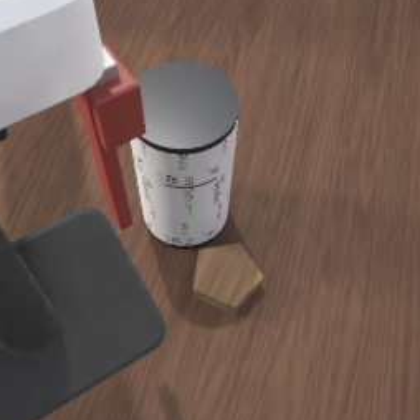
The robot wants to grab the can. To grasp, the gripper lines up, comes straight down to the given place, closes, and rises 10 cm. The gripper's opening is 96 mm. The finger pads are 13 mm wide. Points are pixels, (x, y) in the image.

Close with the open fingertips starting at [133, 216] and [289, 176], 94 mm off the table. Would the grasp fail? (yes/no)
yes
